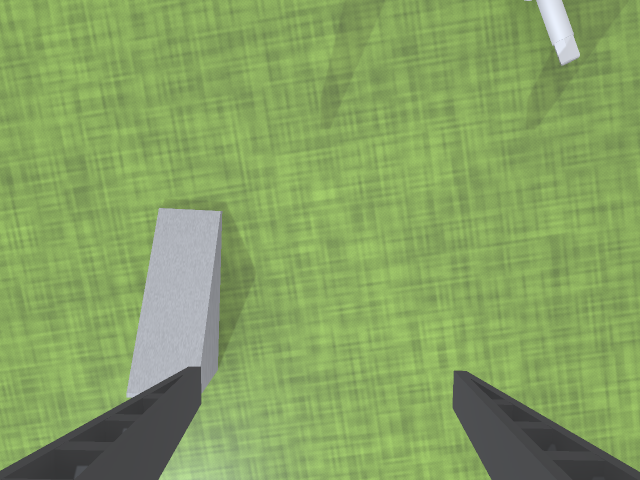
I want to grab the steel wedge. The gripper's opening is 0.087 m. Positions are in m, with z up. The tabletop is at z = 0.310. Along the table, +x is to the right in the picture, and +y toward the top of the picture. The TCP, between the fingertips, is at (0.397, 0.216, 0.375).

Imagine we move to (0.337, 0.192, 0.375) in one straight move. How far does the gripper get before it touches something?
All the way

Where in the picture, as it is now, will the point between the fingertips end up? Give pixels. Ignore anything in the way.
(155, 450)

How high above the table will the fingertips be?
0.065 m
